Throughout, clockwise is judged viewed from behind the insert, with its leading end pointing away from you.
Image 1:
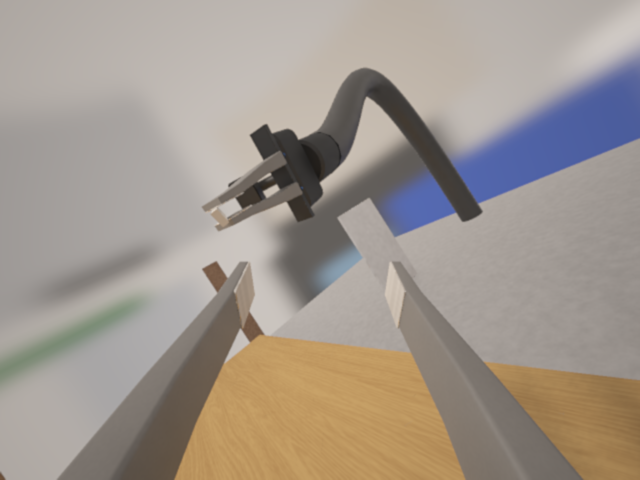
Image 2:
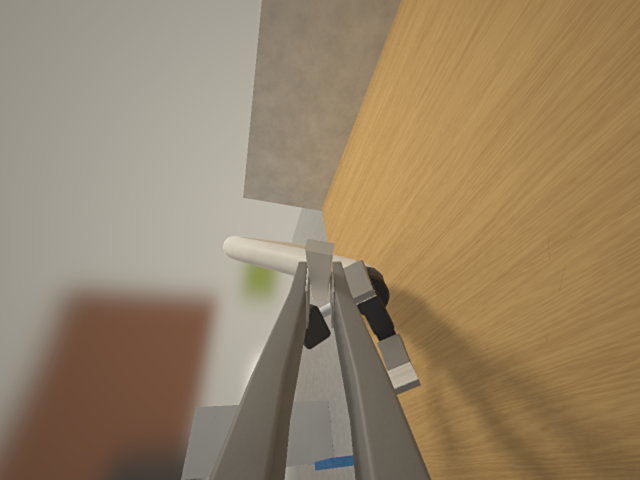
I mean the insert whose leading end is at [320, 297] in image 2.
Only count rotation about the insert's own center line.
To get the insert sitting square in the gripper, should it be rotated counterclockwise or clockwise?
counterclockwise

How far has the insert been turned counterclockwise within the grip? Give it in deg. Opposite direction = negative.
-11.3
